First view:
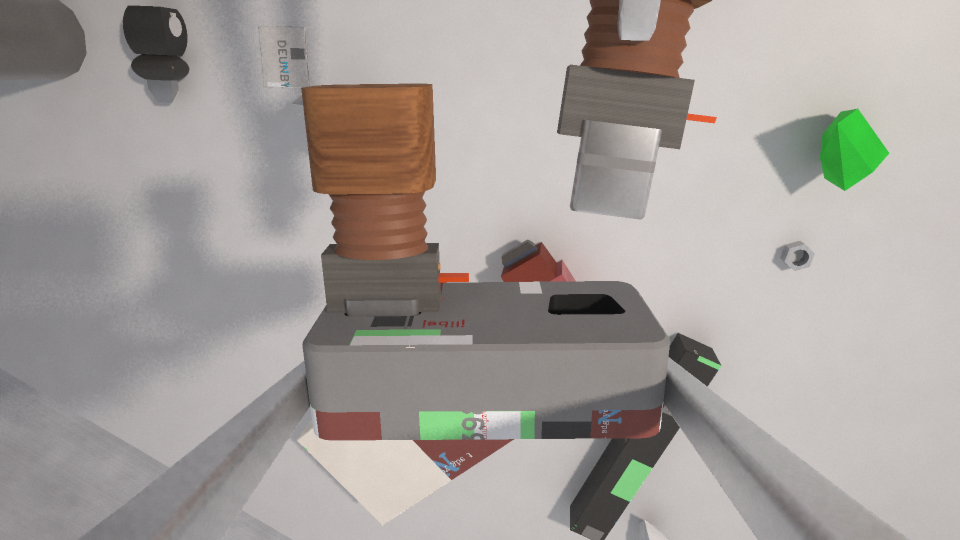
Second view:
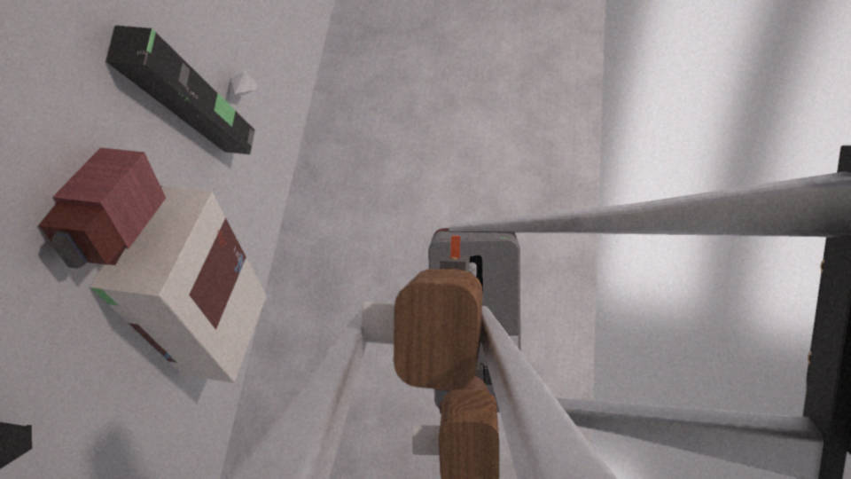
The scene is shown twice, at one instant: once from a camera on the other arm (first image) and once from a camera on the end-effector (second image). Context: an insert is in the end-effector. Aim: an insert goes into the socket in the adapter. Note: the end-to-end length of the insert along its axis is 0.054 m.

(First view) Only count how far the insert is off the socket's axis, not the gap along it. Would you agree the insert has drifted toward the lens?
No
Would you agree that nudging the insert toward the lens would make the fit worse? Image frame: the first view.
No
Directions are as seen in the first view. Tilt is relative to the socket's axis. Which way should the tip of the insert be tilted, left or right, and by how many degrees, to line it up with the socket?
Right, 6.7 degrees
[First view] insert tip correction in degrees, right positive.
6.7
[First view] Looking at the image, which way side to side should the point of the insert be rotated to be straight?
Right
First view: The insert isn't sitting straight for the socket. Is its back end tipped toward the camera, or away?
Away
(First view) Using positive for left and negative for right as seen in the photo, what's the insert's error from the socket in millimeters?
-3 mm
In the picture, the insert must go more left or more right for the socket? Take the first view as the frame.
More left
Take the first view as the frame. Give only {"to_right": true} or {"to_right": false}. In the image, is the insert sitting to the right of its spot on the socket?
{"to_right": true}
